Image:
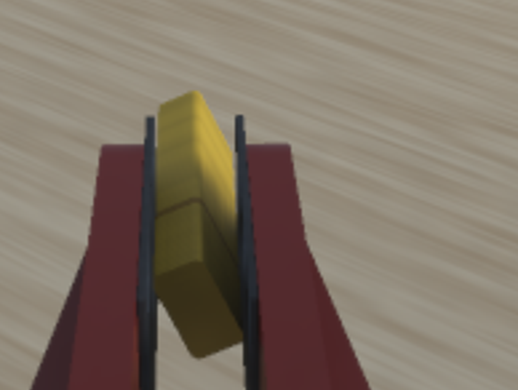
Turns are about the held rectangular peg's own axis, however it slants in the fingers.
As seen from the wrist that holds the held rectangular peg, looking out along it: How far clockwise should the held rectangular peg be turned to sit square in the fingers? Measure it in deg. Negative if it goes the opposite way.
25
